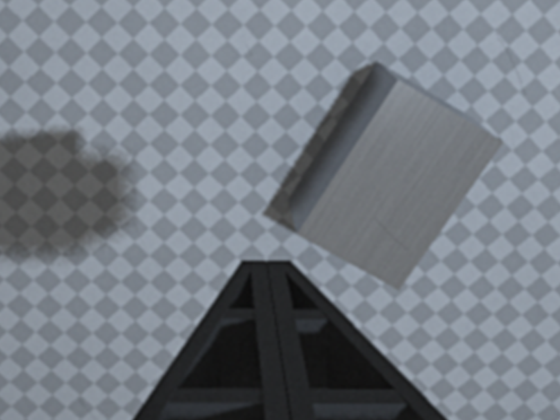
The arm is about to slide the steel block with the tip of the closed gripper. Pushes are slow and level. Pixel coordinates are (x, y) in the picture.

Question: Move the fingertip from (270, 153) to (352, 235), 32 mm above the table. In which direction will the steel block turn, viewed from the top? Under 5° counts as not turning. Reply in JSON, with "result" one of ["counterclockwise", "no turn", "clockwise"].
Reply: {"result": "counterclockwise"}
